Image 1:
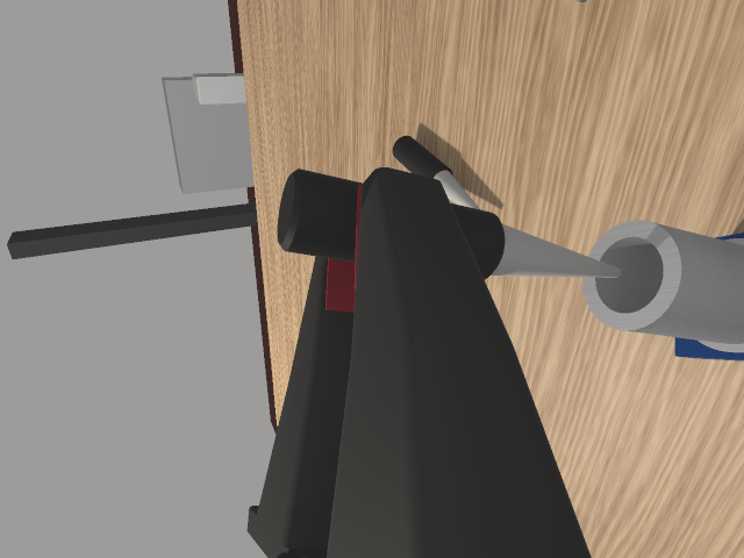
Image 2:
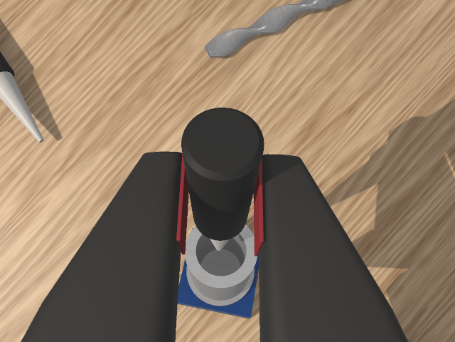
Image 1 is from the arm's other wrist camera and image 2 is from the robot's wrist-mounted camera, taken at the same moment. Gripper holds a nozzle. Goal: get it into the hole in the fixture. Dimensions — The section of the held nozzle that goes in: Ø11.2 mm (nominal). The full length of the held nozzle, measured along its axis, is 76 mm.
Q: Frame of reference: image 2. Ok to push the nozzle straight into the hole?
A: Yes. It's lined up and straight, so guide it straight in.
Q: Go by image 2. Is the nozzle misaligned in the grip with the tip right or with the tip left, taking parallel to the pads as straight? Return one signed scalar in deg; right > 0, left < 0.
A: -0.2
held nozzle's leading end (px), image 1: (616, 272)
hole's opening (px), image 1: (626, 274)
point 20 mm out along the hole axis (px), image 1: (558, 262)
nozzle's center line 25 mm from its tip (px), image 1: (528, 256)
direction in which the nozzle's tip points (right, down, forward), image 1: [0.92, 0.14, 0.37]
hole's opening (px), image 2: (221, 250)
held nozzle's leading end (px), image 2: (219, 247)
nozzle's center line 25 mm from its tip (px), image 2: (219, 226)
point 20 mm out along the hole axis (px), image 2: (221, 235)
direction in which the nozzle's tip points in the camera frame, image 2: [-0.03, 0.41, 0.91]
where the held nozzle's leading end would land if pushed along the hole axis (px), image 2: (219, 249)
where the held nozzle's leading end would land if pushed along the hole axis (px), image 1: (624, 274)
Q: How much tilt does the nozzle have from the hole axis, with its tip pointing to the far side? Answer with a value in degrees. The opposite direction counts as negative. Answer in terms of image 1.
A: 0.2
